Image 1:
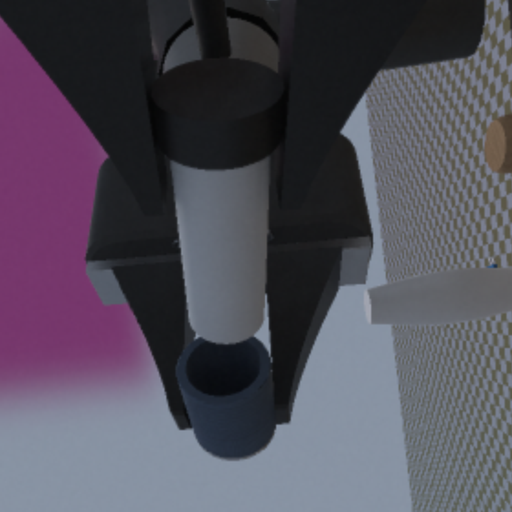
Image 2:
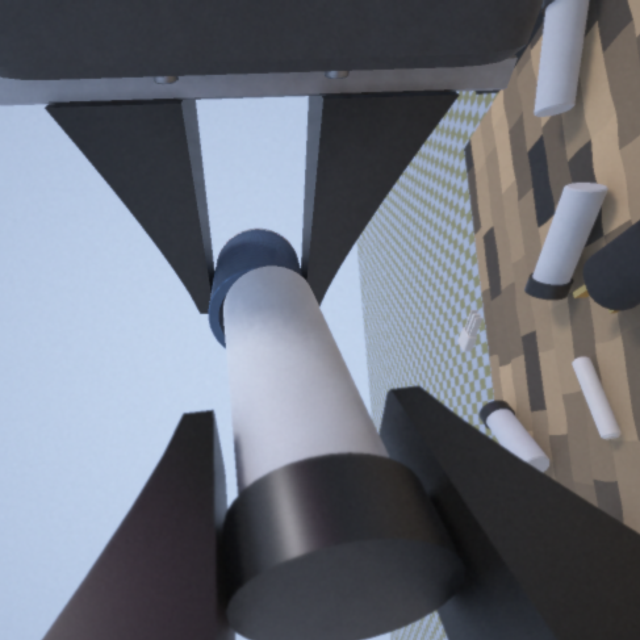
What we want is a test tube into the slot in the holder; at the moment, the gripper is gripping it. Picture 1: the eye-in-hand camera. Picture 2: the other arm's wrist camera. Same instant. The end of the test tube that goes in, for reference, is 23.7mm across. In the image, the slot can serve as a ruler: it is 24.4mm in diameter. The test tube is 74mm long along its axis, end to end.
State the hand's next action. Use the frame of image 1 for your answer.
Swing the test tube's back end 5 degrees to the left, pivoting on its tip. Shift the test tube 3.8 mm to the left and 9.0 mm toward the viewer. Then push it straight in.
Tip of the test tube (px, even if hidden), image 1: (226, 316)
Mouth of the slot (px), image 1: (223, 364)
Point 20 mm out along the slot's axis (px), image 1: (214, 323)
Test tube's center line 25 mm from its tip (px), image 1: (224, 257)
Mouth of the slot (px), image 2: (259, 318)
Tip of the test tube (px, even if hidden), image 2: (268, 308)
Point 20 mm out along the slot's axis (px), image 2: (260, 356)
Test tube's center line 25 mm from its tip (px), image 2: (283, 365)
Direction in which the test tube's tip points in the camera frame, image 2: [-0.11, -0.64, 0.76]
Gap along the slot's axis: 12.2 mm
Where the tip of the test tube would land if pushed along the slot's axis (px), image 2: (267, 288)
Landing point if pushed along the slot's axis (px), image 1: (230, 341)
